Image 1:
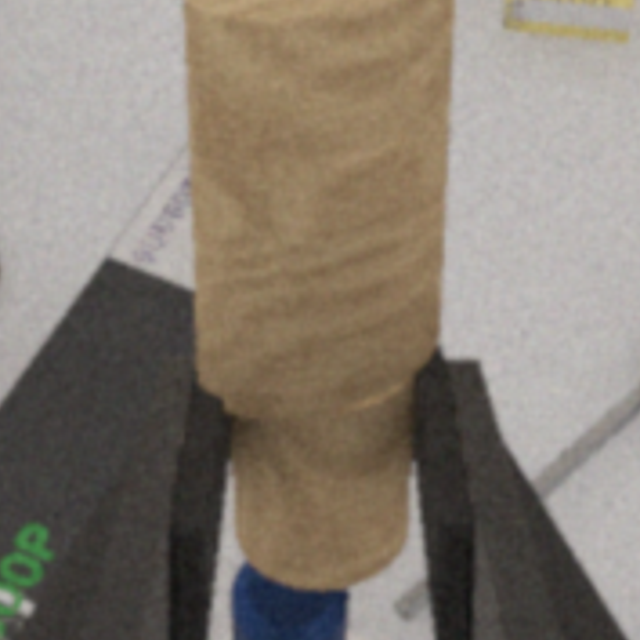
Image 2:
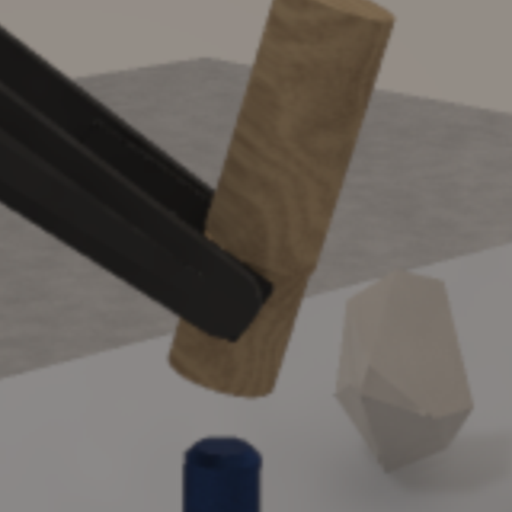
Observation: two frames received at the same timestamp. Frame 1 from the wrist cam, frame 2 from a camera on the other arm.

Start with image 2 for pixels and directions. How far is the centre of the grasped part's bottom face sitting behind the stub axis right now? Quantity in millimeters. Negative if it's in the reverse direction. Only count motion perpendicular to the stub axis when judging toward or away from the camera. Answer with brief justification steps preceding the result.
Image 2: lower end at (220, 375), stub at (222, 445)
Image 1: lower end at (321, 525), stub at (290, 586)
Let g be the gap along the axis, d the offset away from image 2's camera, and s the offset to the right in image 2
s ≈ -0.6 mm
In image 2 it looks 9.4 mm out along the axis: 0.94 g + 0.34 d = 9.4
In image 1 it looks 2.6 mm across the axis (right is positive): -0.99 d - 0.13 s = 2.6
Solving: g = 10.9 mm, d = -2.5 mm
Answer: -2.5

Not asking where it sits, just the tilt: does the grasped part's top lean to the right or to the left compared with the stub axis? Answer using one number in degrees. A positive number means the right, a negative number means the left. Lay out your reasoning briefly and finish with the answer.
Lower end at (220, 375)
50 mm back along its center line: (331, 16)
If it were straight, that would be at (229, 0)
The difference has a component of 102.1 px to the right
At about 7.93 px/mm, that's 102.1 / 7.93 = 12.9 mm
Its top leans asin(12.9 / 50) = 15° that way, so its lower end points to the left
Answer: +15

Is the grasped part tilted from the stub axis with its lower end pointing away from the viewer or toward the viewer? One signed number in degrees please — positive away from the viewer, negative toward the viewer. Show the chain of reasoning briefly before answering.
If it were straight, the grasped part would be seen about 72° from end-on
It's seen about 72° from end-on
Its top leans 72 - 72 = 0°
Answer: 0
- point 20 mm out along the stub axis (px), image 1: (291, 462)
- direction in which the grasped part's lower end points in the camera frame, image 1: [-0.01, 0.87, 0.48]
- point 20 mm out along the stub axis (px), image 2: (226, 304)
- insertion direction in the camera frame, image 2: [0.00, 0.95, 0.30]
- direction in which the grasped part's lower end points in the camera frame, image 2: [-0.26, 0.91, 0.33]
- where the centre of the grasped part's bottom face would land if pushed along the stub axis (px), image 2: (218, 451)
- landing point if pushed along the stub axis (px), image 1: (319, 590)

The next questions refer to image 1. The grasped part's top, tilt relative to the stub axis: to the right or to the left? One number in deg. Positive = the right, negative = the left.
-1
